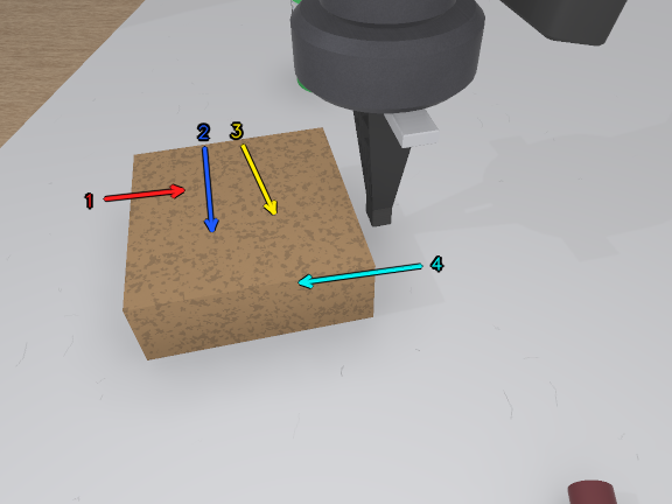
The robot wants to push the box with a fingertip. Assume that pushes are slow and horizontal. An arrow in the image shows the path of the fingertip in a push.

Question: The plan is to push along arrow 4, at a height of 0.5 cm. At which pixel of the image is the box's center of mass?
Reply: (245, 230)

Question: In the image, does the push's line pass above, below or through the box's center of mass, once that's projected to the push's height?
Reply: Below it

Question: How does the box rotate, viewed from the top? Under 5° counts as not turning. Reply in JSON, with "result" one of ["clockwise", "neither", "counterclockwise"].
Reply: {"result": "clockwise"}
